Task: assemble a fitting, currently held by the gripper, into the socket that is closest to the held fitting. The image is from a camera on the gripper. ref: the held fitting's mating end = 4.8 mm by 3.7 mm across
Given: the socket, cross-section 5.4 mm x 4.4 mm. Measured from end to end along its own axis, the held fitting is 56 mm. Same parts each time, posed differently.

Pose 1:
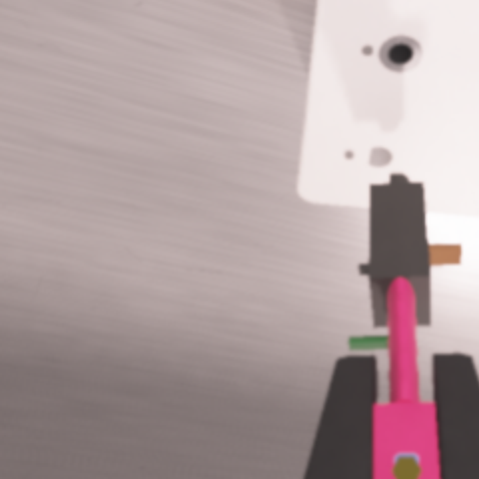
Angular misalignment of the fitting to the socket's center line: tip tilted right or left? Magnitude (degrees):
Right, 1°
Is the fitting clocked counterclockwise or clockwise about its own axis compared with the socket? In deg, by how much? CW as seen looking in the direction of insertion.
Counterclockwise, 12°
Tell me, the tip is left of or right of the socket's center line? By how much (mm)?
Right, 3.3 mm

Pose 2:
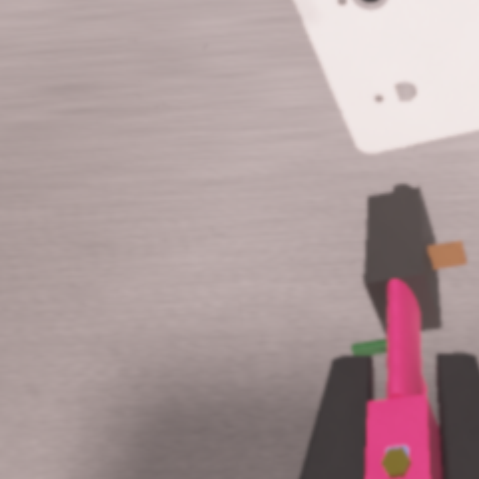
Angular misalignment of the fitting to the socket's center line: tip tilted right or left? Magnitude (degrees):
0°
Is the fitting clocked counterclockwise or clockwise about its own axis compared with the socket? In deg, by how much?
Clockwise, 2°
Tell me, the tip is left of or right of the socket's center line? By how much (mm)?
Left, 0.9 mm

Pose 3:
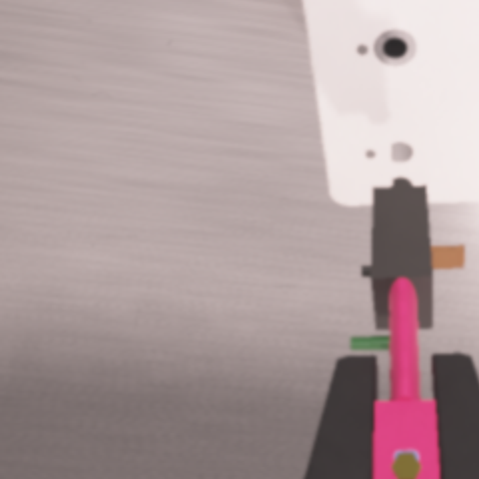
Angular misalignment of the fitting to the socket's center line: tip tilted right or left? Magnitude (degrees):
0°
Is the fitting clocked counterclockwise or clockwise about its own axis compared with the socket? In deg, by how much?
0°
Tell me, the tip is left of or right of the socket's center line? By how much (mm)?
0.0 mm

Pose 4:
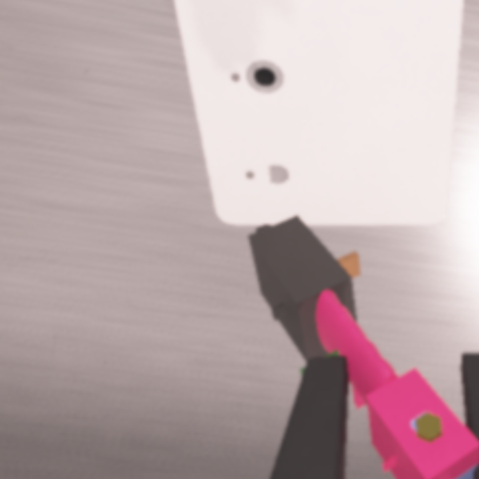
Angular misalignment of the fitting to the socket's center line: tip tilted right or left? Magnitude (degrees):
Left, 29°
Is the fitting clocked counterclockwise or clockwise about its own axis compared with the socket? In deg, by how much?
Counterclockwise, 3°
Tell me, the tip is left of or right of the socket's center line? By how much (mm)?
Right, 0.1 mm

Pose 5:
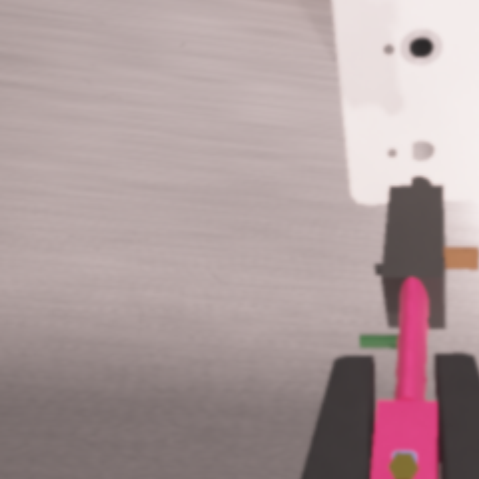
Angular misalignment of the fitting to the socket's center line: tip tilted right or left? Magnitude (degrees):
Right, 6°
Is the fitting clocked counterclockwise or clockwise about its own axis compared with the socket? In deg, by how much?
Counterclockwise, 3°
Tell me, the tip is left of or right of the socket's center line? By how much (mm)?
Left, 0.9 mm

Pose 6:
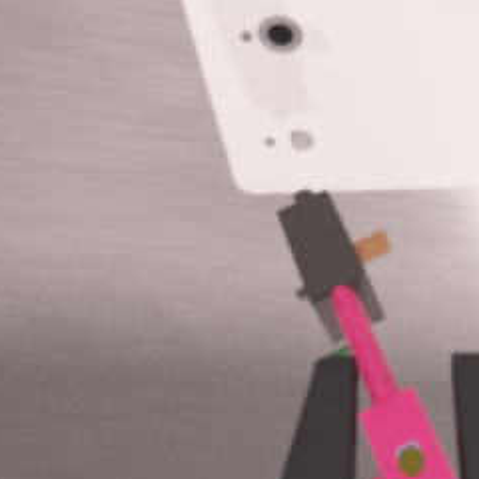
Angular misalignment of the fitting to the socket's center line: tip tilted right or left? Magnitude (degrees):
Left, 21°
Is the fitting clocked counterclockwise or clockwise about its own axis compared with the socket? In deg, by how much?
Counterclockwise, 10°
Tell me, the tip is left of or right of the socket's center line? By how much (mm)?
Right, 1.9 mm

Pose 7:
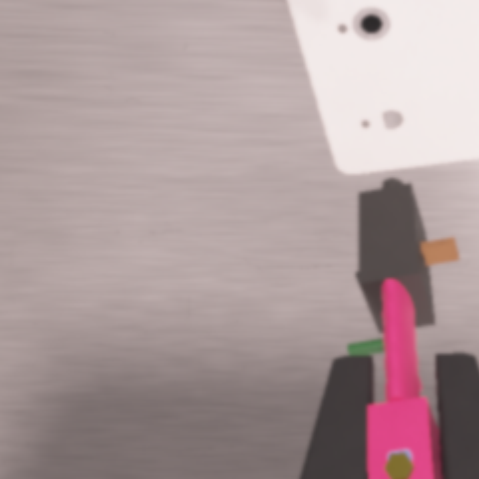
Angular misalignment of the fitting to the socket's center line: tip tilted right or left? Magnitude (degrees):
Left, 1°
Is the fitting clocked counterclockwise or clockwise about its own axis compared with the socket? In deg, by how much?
Counterclockwise, 4°
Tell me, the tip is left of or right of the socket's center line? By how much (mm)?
Left, 0.2 mm

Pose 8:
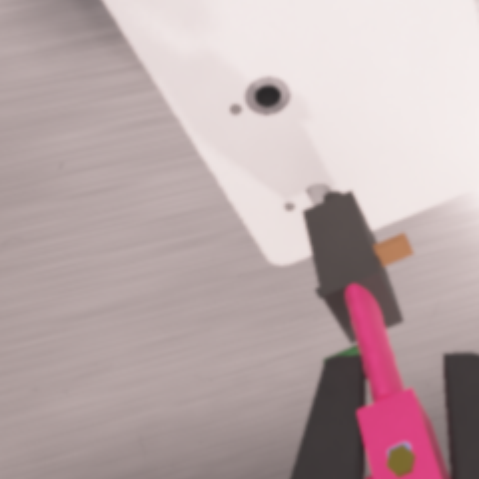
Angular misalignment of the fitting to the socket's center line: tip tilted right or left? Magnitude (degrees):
0°
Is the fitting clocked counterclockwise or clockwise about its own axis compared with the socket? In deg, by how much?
Counterclockwise, 1°
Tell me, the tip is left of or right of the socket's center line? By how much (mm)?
Right, 2.4 mm
